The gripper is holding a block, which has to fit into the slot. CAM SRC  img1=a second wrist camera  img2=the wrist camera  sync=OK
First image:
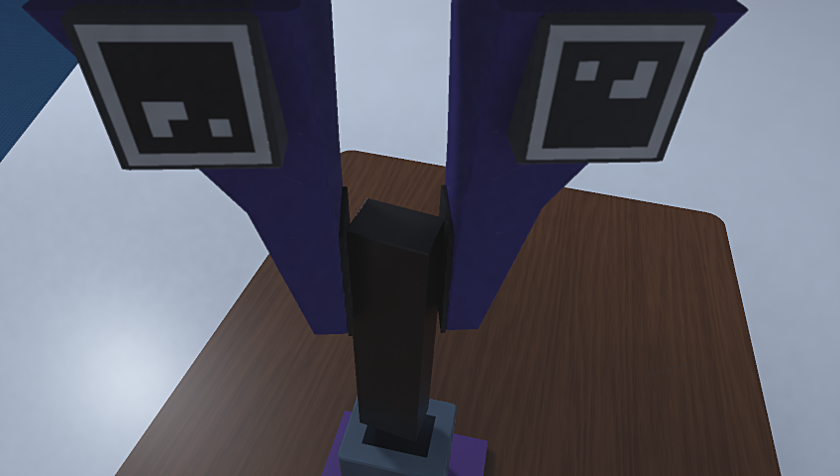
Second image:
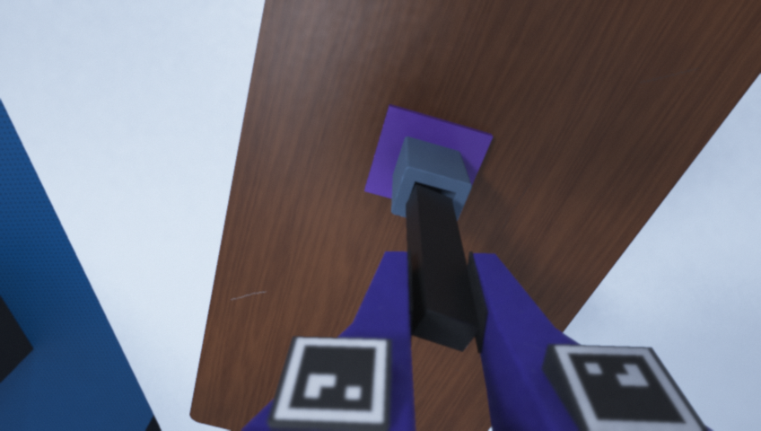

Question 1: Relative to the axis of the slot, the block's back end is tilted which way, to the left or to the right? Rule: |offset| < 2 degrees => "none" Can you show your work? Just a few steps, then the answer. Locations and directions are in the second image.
Tip at (428, 201)
50 mm back along its center line: (439, 288)
If it were straight, that would be at (438, 283)
The difference has a component of 0.5 px to the right
At about 3.59 px/mm, that's 0.5 / 3.59 = 0.1 mm
Its back end leans asin(0.1 / 50) = 0° that way
Answer: none
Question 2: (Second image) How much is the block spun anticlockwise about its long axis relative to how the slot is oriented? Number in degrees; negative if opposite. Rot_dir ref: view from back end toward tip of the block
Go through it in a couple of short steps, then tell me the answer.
Across its tip, its midline runs from (410, 194) to (445, 207)
Matched to the slot, that would run from (409, 196) to (446, 206)
So it's rolled about 7° clockwise
Answer: -7
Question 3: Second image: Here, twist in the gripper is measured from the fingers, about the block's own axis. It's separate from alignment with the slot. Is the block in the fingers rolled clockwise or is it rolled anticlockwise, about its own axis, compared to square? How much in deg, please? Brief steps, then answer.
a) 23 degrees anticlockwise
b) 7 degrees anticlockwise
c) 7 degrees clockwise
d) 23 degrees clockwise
Across its tip, its midline runs from (410, 194) to (445, 207)
Square in the fingers, that would run from (408, 200) to (448, 201)
So it's rolled about 23° clockwise
Answer: d
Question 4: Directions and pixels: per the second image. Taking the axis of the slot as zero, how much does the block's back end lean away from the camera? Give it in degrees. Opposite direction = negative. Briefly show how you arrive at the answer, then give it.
If it were straight, the block would be seen about 27° from end-on
It's seen about 30° from end-on
Its back end leans 30 - 27 = 3° further from the camera, so its tip points nearer to the camera
Answer: 3
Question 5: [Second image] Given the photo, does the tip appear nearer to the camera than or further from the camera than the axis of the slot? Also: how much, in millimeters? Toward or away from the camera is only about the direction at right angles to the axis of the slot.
nearer, 1.7 mm
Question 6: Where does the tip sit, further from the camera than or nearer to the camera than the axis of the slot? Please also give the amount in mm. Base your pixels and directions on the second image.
nearer, 1.7 mm
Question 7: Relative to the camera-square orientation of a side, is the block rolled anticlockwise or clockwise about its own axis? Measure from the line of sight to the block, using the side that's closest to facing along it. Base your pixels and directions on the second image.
clockwise
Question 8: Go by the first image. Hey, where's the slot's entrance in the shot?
(399, 429)
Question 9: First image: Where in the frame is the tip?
(394, 415)
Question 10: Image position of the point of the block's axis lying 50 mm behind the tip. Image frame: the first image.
(395, 286)
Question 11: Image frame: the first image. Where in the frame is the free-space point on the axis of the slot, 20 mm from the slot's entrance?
(399, 385)
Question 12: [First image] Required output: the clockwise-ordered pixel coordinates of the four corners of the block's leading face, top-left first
(374, 390), (428, 408), (415, 442), (359, 422)
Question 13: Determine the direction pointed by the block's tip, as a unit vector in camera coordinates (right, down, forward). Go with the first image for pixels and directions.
[-0.04, 0.72, 0.70]
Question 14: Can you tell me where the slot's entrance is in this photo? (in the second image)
(430, 199)
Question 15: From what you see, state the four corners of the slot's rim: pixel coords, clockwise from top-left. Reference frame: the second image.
(414, 181), (456, 192), (446, 217), (405, 206)
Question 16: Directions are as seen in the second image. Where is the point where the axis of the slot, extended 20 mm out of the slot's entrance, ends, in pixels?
(434, 225)
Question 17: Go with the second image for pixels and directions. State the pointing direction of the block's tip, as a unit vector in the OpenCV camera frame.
[0.03, -0.52, 0.85]
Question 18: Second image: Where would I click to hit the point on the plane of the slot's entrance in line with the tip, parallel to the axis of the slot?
(427, 196)
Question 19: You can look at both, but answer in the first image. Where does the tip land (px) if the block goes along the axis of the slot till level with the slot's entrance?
(394, 424)
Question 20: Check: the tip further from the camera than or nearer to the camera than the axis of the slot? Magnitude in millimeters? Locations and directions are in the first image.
further, 1.5 mm
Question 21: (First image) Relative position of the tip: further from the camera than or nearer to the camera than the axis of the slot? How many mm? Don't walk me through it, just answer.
further, 1.5 mm
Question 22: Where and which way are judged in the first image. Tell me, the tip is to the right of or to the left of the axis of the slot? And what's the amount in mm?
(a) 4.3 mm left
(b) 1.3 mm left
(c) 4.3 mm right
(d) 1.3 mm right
b
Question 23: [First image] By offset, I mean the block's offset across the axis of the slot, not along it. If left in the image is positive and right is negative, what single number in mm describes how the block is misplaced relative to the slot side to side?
+1.3 mm
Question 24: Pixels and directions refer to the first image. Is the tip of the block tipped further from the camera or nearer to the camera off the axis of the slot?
further
